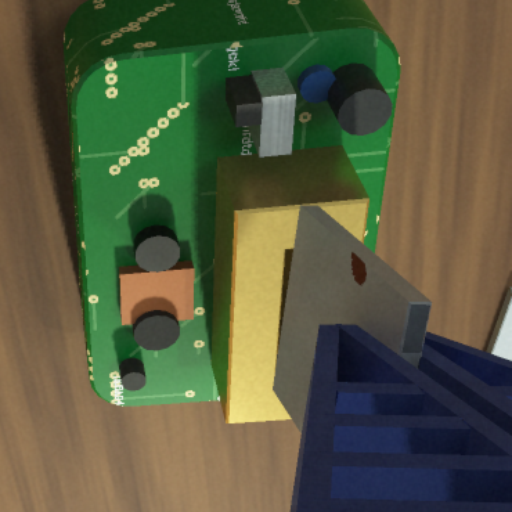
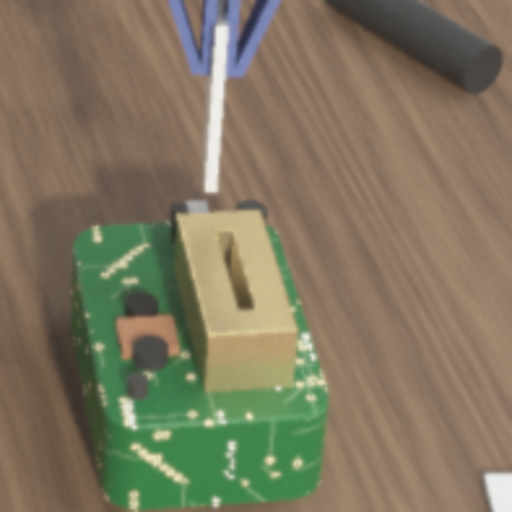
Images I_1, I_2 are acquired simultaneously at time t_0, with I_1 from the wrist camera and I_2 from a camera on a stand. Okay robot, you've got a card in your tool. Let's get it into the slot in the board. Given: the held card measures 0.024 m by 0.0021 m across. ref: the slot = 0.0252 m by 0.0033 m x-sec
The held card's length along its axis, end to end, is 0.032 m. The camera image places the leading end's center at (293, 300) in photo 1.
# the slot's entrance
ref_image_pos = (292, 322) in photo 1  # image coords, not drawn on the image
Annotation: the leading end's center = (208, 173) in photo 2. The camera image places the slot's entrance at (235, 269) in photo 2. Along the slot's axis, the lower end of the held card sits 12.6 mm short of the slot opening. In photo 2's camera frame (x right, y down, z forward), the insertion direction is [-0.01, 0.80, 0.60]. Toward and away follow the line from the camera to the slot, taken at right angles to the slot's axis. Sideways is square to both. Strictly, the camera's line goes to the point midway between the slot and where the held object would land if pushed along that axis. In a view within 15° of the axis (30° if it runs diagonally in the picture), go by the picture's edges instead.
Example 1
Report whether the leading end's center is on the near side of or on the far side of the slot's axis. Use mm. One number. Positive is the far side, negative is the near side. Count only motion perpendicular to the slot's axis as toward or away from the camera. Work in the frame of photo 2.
13.3

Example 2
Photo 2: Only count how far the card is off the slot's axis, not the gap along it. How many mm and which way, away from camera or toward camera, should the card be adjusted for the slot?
13.3 mm toward the camera.

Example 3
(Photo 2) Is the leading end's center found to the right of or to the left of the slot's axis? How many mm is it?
6.3 mm left

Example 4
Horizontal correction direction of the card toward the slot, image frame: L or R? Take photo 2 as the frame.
R

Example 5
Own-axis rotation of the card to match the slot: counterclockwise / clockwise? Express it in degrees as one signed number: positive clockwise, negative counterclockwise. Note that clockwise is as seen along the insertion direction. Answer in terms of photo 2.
-9

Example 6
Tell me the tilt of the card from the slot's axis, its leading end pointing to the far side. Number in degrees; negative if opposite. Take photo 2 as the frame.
-17

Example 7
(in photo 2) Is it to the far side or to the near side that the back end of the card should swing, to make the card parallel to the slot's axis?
near side

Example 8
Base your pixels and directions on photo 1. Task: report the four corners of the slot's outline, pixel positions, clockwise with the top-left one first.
(285, 250), (311, 247), (297, 388), (274, 389)

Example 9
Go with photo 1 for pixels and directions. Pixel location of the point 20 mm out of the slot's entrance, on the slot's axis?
(328, 424)

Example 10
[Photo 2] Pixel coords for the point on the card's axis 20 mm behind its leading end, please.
(215, 72)

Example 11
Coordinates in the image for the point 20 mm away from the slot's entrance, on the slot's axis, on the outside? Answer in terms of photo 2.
(241, 183)

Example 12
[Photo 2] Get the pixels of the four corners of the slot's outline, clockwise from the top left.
(216, 231), (232, 230), (255, 309), (238, 310)

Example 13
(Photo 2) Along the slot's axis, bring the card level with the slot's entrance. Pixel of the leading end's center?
(205, 226)

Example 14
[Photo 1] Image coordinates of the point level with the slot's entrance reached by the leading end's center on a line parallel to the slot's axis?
(272, 240)
